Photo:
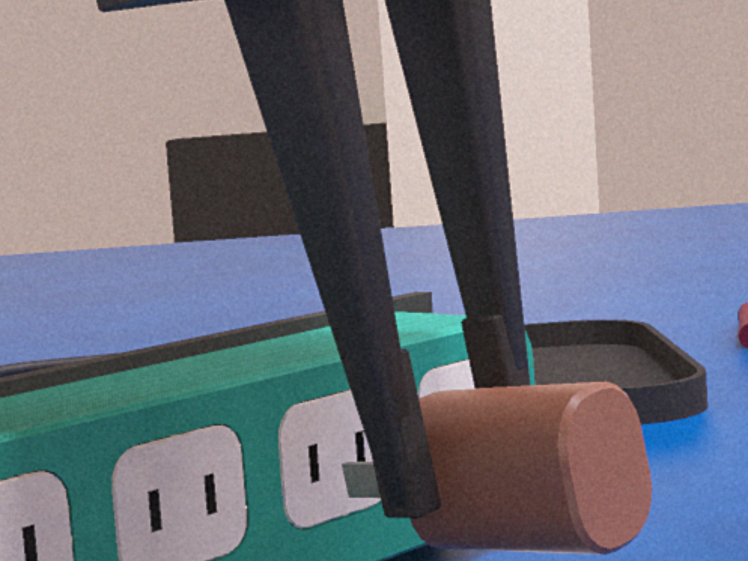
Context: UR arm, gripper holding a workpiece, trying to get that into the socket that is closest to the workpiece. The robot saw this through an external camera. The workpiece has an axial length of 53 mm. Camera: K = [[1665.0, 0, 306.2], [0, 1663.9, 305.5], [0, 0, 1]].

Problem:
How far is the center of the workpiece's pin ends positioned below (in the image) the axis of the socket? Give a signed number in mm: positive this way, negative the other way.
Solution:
1.6
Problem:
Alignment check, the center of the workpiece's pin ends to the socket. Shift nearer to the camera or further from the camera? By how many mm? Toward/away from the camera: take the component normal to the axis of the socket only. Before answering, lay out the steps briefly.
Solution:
Leading end at (369, 469), socket at (337, 456)
Gap along the axis ≈ 12.8 mm
Pushed straight in, it lands at (320, 462)
Its miss has a component of 16.5 px nearer to the camera
Scale that way ≈ 3.67 px/mm
Offset = 16.5 / 3.67 = 4.5 mm
So: Further, 4.5 mm
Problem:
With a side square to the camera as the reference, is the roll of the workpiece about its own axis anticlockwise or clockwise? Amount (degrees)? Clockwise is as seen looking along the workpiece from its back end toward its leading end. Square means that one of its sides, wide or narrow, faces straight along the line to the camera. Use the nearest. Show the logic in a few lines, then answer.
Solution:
Across its leading end, its midline runs from (366, 453) to (373, 486)
Square to the camera, that would run from (369, 452) to (370, 487)
So it's rolled about 16° anticlockwise
So: Anticlockwise, 16°
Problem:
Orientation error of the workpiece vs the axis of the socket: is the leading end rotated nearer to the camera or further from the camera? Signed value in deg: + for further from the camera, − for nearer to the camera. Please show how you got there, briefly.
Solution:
If it were straight, the workpiece would be seen about 48° from end-on
It's seen about 46° from end-on
Its back end leans 48 - 46 = 2° nearer to the camera, so its leading end points further from the camera
So: 2
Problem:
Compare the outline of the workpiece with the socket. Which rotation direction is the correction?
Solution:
Clockwise
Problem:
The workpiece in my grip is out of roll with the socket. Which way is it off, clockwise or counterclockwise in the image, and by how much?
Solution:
Counterclockwise, by 5°.
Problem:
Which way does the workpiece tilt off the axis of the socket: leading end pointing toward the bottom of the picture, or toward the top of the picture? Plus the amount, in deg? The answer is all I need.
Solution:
Down, 6°
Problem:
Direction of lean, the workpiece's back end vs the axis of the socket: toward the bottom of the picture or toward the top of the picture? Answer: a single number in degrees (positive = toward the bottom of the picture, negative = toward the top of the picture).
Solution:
-6
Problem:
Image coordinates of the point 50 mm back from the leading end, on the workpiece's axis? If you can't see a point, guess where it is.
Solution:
(593, 467)
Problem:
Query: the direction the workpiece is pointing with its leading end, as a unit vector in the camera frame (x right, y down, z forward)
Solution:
[-0.69, 0.08, 0.72]
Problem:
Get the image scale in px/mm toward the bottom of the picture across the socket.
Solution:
5.3
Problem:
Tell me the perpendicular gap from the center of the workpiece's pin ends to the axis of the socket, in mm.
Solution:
4.8 mm
